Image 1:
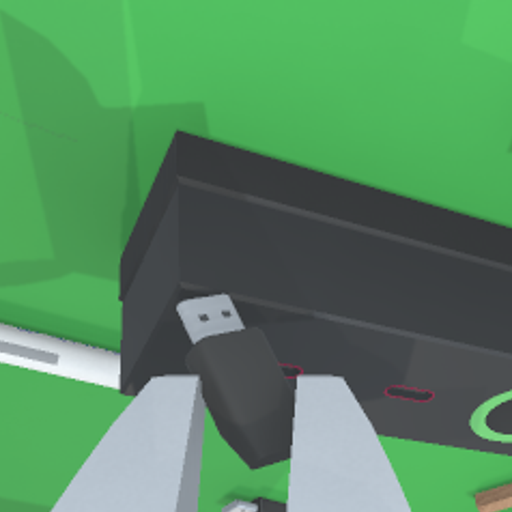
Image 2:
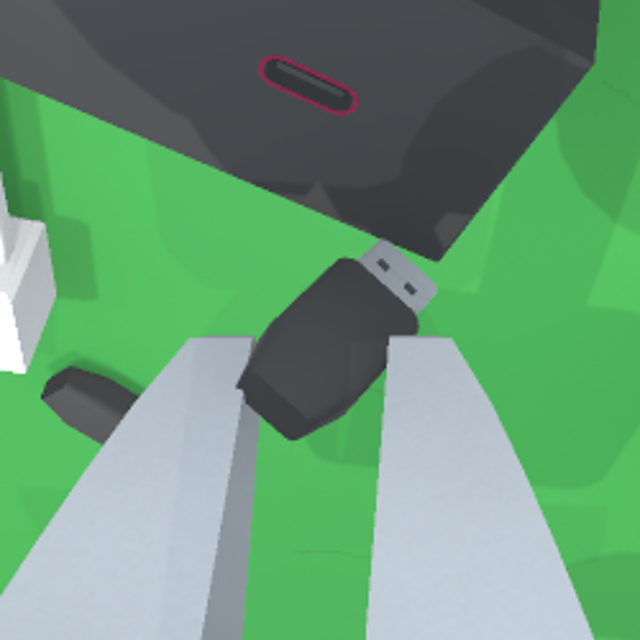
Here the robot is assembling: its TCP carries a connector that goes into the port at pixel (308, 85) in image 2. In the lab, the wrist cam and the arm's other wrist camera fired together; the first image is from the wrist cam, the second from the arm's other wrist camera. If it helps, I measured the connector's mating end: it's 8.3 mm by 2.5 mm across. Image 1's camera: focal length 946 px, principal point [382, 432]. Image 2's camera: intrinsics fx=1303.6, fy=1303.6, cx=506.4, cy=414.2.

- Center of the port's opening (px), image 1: [275, 368]
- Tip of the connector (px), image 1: [202, 300]
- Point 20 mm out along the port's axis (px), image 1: [281, 479]
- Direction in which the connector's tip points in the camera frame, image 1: [-0.45, -0.87, 0.21]
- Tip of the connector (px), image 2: [407, 267]
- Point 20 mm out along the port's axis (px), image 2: [264, 246]
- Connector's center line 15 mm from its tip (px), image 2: [331, 345]
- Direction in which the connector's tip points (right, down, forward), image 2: [0.45, -0.59, 0.67]
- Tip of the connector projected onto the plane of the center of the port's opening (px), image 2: [409, 254]
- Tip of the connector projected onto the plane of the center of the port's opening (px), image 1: [202, 290]

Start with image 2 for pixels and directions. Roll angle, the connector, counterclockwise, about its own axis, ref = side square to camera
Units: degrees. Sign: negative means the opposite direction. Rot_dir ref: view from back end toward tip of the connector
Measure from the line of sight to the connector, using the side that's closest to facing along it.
3

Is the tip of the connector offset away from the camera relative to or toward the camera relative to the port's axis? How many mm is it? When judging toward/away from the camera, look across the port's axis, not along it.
19.8 mm away

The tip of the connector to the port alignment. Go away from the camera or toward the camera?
Toward

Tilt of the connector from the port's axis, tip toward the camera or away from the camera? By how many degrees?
8° away

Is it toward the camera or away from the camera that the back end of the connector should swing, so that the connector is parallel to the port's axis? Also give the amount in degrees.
8° away

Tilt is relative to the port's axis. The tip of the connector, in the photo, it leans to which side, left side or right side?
right

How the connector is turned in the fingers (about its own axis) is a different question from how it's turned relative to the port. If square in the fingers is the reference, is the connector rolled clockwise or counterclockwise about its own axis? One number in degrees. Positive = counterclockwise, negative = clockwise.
-34
